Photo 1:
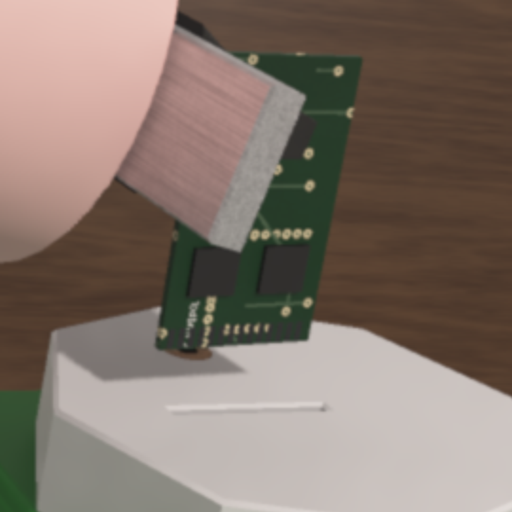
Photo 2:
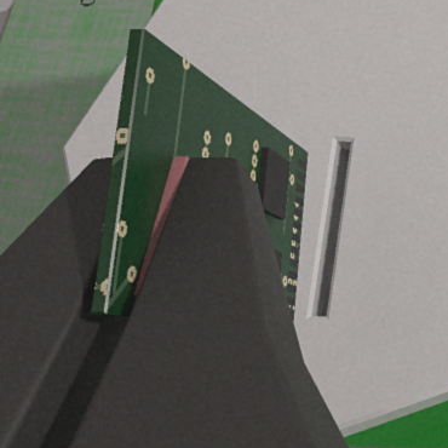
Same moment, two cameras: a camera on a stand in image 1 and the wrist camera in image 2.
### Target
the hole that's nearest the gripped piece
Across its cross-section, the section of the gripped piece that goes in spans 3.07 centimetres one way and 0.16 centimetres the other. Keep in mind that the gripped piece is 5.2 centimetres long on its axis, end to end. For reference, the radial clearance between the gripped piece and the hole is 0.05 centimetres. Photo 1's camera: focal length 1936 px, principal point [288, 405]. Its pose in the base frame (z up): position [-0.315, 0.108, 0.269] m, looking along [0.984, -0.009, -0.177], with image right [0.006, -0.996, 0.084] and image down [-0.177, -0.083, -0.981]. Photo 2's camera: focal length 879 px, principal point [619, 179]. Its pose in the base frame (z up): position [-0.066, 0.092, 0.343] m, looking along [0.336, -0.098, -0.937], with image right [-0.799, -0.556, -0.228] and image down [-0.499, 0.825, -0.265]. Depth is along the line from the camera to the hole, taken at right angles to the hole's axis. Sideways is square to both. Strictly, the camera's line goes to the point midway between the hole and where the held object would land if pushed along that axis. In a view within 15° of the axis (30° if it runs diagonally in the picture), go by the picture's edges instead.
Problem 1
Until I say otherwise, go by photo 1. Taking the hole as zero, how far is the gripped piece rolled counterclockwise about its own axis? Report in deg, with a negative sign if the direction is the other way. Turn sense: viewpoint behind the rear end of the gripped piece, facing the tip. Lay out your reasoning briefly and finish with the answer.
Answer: Across its tip, its midline runs from [156, 349] to [305, 339]
Matched to the hole, that would run from [154, 347] to [308, 341]
So it's rolled about 3° counterclockwise
Final answer: 3
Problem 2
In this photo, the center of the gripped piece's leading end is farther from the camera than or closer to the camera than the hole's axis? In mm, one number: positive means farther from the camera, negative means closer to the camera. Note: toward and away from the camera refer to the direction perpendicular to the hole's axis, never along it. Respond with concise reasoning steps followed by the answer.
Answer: Photo 1: tip at [233, 344], hole at [250, 408]
Photo 2: tip at [295, 244], hole at [330, 225]
Let g be the gap along the axis, d the offset away from photo 1's camera, and s the offset to the right in photo 1
s ≈ -5.4 mm
In photo 1 it looks 10.2 mm out along the axis: 0.93 g + 0.38 d = 10.2
In photo 2 it looks 2.6 mm out along the axis: 0.36 g + 0.93 d - 0.04 s = 2.6
Solving: g = 11.8 mm, d = -2.0 mm
Final answer: -2.0
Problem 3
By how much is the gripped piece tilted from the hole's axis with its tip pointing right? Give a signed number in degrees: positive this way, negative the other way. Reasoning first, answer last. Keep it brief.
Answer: Tip at [233, 344]
50 mm back along its center line: [283, 63]
If it were straight, that would be at [292, 65]
The difference has a component of 9.1 px left
At about 6.09 px/mm, that's 9.1 / 6.09 = 1.5 mm
Its rear end leans asin(1.5 / 50) = 2° that way, so its tip points right
Final answer: 2
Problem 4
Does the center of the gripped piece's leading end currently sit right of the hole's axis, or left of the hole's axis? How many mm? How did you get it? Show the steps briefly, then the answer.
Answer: Tip at [233, 344], hole at [250, 408]
Gap along the axis ≈ 11.8 mm
Pushed straight in, it lands at [219, 406]
Its miss has a component of 30.8 px left
Scale that way ≈ 5.66 px/mm
Offset = 30.8 / 5.66 = 5.4 mm
Final answer: Left, 5.4 mm
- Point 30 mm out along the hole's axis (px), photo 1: [285, 249]
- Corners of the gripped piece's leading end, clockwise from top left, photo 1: [154, 347], [303, 338], [308, 341], [158, 351]
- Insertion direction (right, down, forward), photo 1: [-0.21, 0.91, 0.37]
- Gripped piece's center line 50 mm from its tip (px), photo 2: [126, 169]
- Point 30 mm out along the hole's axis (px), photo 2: [266, 182]
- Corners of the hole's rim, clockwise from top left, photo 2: [336, 139], [350, 140], [325, 316], [310, 315]
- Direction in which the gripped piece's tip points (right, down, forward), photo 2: [0.00, 0.23, 0.97]
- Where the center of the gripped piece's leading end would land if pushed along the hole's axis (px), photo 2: [319, 257]
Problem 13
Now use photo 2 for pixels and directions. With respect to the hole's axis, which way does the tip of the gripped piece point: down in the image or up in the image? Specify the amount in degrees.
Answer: Up, 2°
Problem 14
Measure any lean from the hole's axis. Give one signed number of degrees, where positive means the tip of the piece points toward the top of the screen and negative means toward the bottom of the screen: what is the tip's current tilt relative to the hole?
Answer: 2
